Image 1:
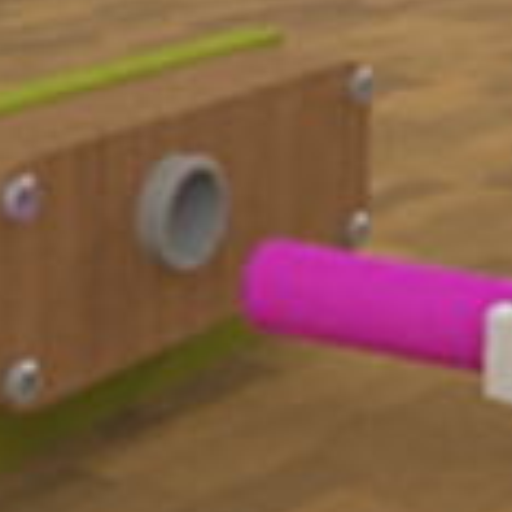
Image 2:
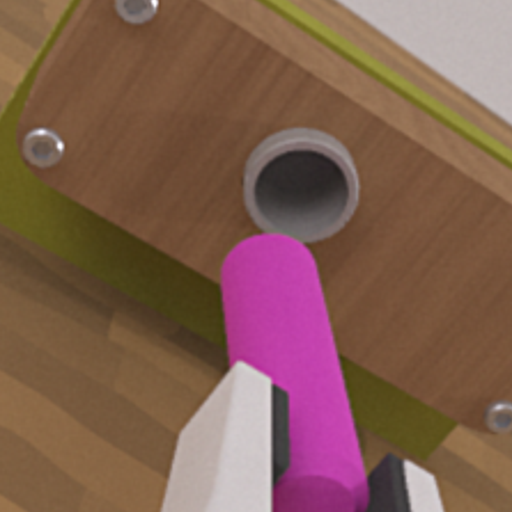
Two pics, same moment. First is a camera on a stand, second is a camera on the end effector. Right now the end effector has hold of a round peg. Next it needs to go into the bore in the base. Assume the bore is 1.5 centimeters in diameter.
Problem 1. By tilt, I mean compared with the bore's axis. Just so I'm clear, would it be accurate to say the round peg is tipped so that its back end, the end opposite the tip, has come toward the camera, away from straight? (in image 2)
No

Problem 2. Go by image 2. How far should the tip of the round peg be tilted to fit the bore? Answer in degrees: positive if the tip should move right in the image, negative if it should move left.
+3°

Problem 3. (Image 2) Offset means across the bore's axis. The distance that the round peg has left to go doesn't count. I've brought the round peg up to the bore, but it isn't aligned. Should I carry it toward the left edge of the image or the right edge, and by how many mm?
The right edge, 6.2 mm

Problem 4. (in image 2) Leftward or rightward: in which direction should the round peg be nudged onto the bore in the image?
Rightward

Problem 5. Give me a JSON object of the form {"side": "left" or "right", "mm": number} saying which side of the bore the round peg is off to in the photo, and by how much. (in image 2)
{"side": "left", "mm": 6.2}

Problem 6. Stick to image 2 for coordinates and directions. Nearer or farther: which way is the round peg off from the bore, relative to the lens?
Farther

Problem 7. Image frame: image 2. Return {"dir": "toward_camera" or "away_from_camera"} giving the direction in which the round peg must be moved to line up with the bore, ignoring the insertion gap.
{"dir": "toward_camera"}

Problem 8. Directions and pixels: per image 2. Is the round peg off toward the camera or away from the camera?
away from the camera
